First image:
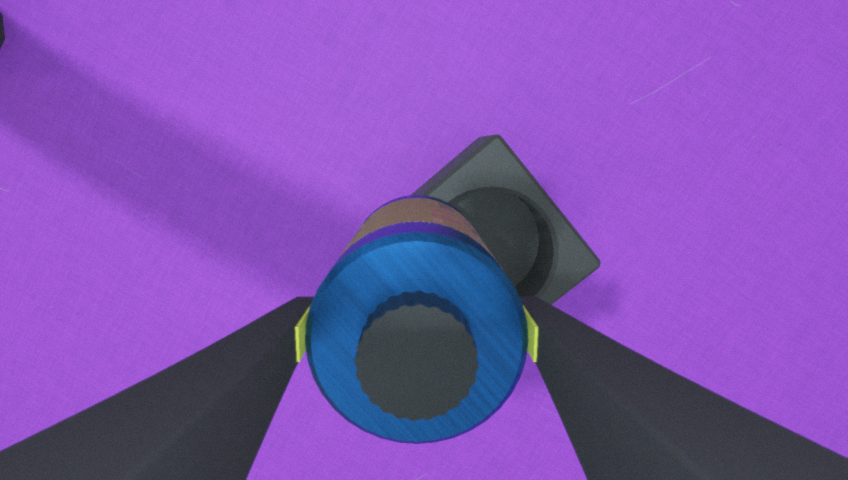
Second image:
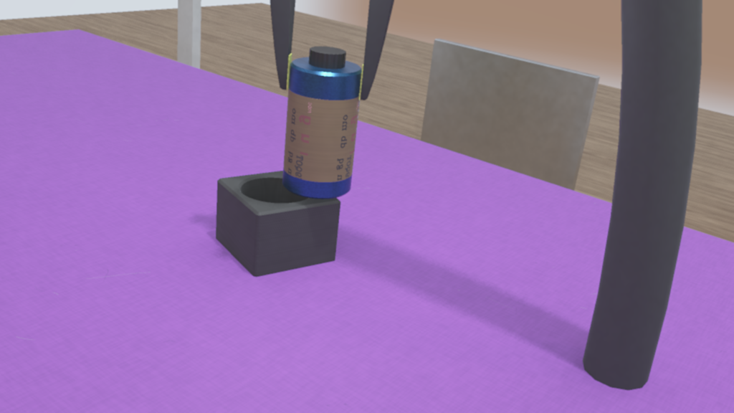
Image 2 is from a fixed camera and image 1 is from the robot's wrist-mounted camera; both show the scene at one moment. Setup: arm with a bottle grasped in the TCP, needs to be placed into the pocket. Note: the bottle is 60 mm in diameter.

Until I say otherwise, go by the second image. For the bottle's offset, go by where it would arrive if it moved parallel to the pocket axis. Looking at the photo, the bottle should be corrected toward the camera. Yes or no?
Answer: No
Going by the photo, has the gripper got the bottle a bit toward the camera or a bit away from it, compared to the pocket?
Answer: A bit toward the camera, 6 mm.
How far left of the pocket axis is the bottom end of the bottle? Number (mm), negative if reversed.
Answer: -35
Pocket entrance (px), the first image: (490, 255)
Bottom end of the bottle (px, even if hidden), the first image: (416, 258)
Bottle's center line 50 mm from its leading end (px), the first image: (416, 286)
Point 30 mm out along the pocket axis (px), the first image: (499, 270)
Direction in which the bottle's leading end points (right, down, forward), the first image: [0.00, -0.19, 0.98]
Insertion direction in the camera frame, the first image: [0.00, -0.19, 0.98]
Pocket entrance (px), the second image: (276, 188)
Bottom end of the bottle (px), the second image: (316, 186)
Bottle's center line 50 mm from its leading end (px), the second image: (321, 132)
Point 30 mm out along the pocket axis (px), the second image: (278, 156)
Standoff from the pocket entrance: 7 mm
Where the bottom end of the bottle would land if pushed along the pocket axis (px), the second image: (316, 194)
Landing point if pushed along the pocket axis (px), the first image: (416, 255)
